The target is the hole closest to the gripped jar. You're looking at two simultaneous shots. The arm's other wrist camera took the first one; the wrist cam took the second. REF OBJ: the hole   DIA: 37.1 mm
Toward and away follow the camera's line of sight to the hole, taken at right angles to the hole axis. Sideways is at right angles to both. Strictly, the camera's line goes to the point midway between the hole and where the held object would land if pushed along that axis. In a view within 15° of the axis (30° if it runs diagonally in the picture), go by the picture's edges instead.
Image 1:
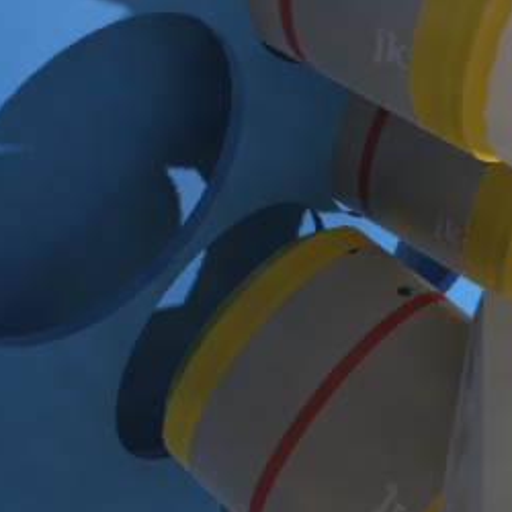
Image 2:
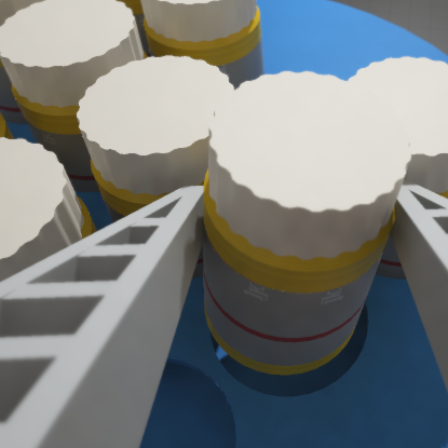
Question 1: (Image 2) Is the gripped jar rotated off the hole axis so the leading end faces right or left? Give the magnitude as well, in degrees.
Left, 7 deg
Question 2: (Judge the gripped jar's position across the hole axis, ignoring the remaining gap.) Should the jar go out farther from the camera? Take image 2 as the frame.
No
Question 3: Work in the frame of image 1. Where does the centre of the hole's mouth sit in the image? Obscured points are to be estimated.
(231, 329)
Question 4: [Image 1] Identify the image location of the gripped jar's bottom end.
(262, 330)
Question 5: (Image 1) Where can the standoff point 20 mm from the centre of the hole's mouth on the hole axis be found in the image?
(348, 411)
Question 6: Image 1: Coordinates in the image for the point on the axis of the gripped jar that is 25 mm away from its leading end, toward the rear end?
(406, 455)
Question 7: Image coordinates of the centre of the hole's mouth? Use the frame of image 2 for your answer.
(289, 316)
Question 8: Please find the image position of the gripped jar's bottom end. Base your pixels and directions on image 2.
(281, 303)
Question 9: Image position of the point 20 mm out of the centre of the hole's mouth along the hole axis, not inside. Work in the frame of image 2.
(287, 268)
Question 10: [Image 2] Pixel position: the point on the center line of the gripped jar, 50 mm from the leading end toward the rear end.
(308, 150)
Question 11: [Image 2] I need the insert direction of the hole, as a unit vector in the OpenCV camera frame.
[-0.02, 0.71, 0.70]
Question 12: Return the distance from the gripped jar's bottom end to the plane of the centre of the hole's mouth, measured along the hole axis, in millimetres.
3.9 mm
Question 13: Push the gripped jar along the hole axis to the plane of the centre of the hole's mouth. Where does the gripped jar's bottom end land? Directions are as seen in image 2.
(282, 312)
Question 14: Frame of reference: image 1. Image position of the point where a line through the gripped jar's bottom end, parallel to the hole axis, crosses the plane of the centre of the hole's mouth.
(240, 315)
